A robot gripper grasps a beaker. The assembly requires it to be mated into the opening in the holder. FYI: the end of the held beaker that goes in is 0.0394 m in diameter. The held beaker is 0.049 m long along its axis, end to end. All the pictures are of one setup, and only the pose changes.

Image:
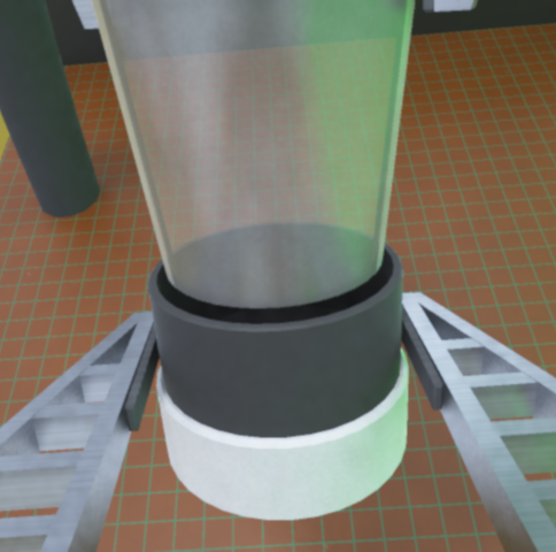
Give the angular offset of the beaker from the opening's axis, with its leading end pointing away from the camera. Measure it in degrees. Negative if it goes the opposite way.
0
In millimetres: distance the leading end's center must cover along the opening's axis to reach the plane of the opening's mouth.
1.7 mm

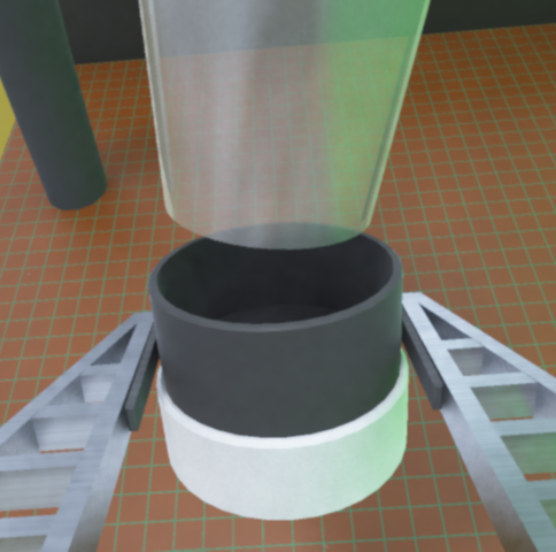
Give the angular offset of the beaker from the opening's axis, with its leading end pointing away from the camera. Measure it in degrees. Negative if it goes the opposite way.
3
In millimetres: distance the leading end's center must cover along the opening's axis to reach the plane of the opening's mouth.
8.6 mm

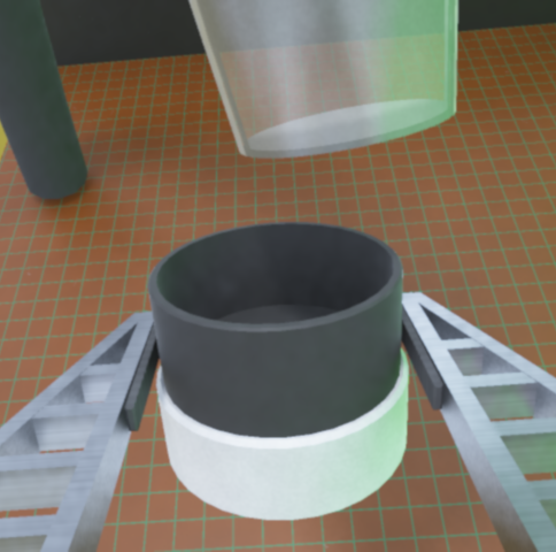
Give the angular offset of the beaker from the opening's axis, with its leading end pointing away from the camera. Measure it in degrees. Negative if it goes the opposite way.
-3
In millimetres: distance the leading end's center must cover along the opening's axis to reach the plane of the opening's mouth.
22.2 mm

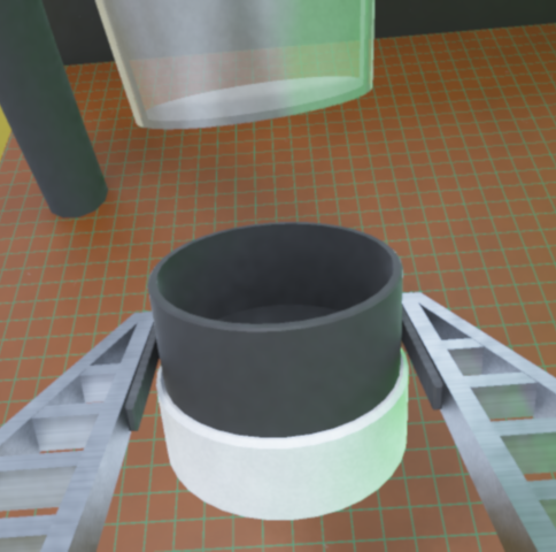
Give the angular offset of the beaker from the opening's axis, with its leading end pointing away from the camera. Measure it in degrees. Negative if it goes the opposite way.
-2
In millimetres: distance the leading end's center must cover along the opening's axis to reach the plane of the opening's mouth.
29.3 mm

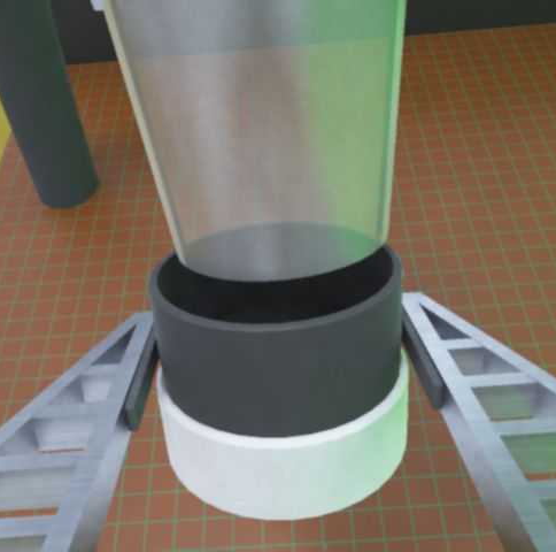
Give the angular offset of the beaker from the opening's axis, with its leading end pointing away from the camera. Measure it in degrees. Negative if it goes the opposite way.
-1
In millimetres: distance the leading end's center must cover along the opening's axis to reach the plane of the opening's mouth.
3.9 mm

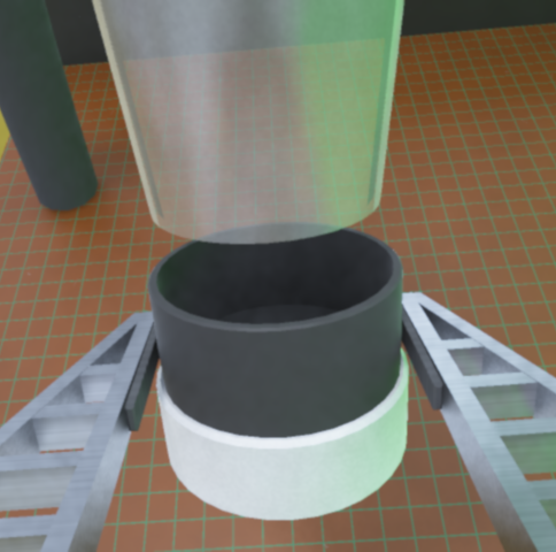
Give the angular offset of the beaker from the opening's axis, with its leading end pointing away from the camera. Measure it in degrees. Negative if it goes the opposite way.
0
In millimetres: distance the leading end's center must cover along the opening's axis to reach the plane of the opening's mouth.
13.2 mm

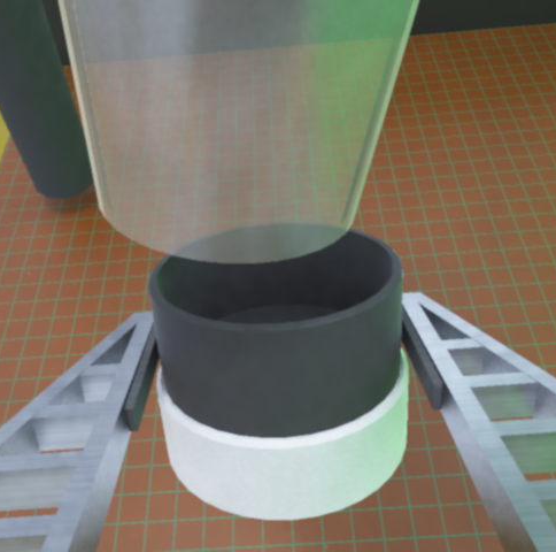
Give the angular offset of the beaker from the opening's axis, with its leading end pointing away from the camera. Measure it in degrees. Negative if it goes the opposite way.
9
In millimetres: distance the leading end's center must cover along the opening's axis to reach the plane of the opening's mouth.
17.7 mm

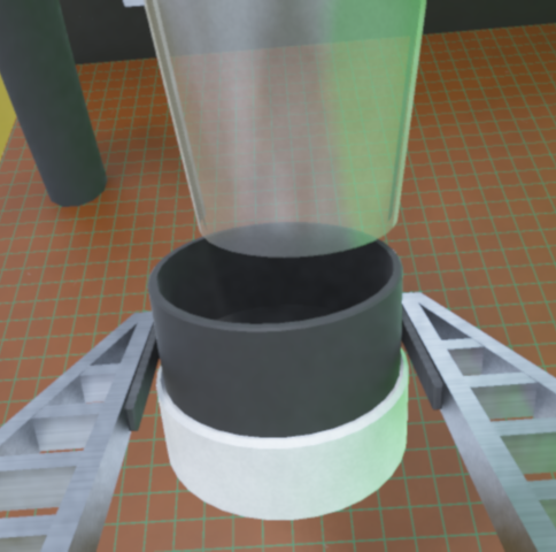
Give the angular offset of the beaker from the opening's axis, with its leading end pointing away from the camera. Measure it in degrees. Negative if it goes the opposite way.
0
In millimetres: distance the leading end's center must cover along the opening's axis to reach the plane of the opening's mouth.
4.6 mm
